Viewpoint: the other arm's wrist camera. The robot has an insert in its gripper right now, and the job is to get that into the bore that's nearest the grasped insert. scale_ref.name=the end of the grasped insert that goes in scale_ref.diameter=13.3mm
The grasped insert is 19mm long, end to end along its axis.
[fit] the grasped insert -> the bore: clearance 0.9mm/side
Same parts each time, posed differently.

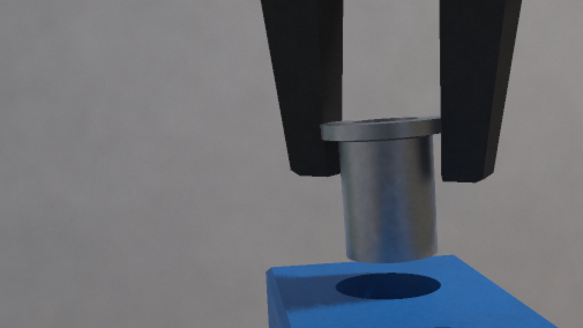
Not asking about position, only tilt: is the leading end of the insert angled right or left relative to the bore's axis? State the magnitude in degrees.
right, 2°

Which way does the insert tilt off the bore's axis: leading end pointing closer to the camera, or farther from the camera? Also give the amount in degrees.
0°

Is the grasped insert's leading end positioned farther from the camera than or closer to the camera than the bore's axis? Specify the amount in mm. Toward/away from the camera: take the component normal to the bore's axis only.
farther, 2.1 mm

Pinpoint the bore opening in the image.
(388, 285)

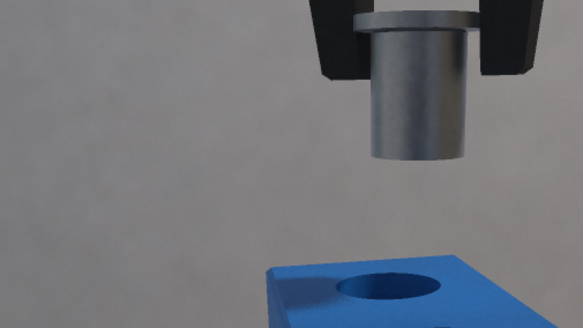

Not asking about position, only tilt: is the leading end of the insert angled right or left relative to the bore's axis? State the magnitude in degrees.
left, 1°

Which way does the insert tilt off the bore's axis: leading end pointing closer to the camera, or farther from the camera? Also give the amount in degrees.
farther, 1°

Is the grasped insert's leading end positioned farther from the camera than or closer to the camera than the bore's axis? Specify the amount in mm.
farther, 2.7 mm

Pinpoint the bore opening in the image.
(388, 285)

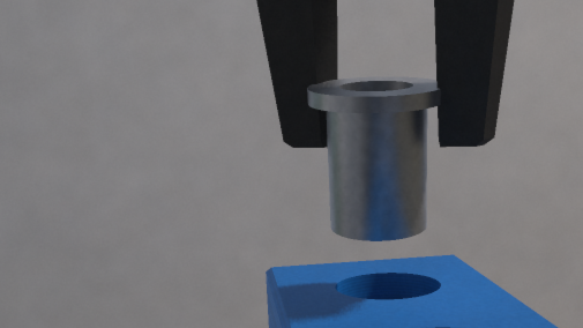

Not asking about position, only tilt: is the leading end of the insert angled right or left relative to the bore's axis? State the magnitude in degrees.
0°

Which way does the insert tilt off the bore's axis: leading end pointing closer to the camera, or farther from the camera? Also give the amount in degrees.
farther, 8°

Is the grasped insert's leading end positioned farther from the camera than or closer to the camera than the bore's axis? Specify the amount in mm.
closer, 2.5 mm

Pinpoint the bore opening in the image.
(388, 285)
